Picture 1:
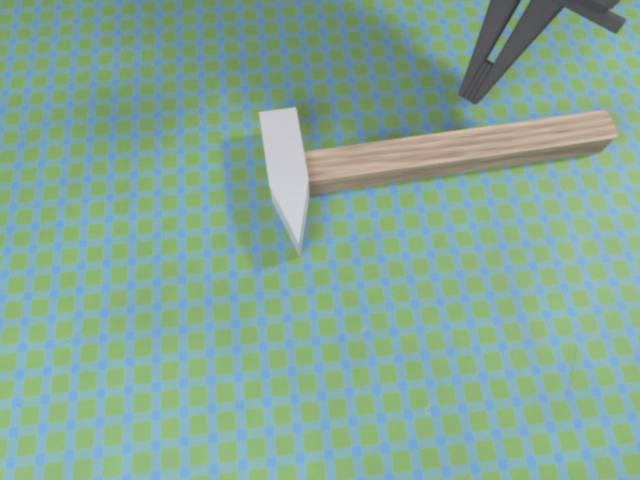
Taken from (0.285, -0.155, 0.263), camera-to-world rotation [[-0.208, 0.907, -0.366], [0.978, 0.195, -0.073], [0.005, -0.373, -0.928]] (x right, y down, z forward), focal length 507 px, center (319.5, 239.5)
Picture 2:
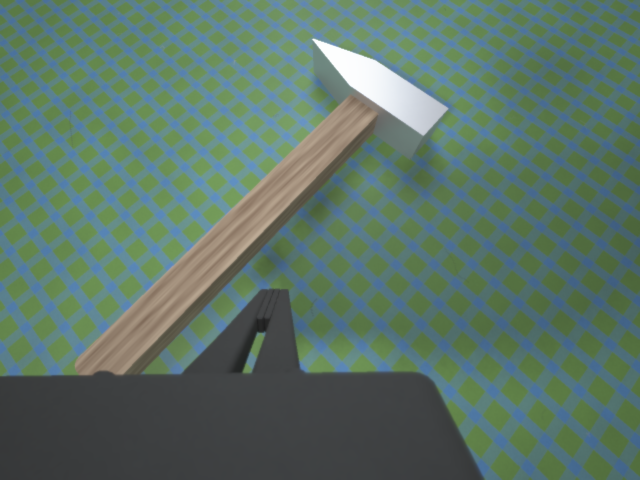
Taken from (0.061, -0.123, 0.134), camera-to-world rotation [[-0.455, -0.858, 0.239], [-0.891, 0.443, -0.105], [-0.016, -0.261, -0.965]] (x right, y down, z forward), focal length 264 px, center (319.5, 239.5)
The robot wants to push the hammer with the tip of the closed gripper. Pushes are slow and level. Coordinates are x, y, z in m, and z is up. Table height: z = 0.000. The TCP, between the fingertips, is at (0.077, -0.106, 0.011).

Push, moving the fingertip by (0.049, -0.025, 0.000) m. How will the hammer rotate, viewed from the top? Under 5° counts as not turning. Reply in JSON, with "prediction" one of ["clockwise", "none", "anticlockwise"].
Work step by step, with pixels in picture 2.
The push goes from (275, 294) to (279, 185).
In picture 2, it goes mostly up.
The center of mass is at (364, 116).
The push's line passes left of the center of mass.
Pushing up, left of the center of mass, turns it clockwise.
Answer: {"prediction": "clockwise"}

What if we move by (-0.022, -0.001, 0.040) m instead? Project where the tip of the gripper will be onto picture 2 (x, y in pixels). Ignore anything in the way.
(285, 353)

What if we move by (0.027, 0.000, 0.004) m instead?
(249, 242)
